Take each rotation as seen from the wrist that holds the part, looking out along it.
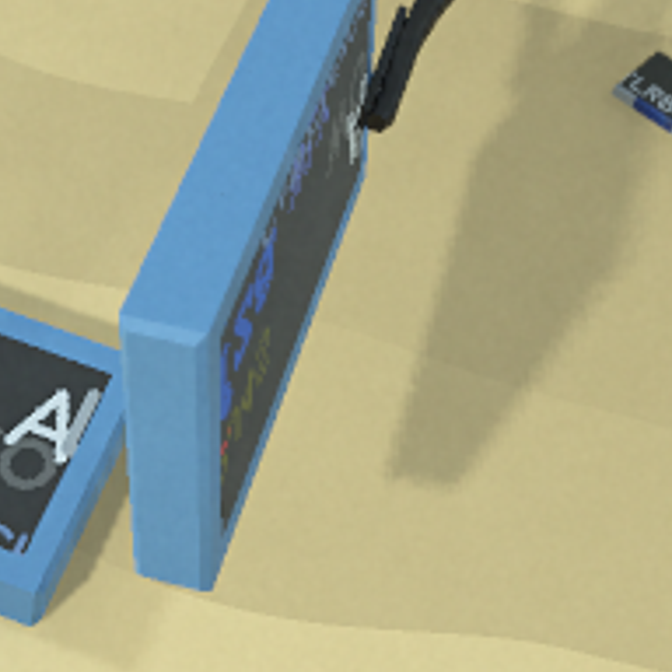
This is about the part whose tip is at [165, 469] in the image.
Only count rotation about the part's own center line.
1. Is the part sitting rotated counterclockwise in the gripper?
No
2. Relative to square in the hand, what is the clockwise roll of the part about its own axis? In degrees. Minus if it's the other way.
9
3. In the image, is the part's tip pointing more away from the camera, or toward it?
Toward
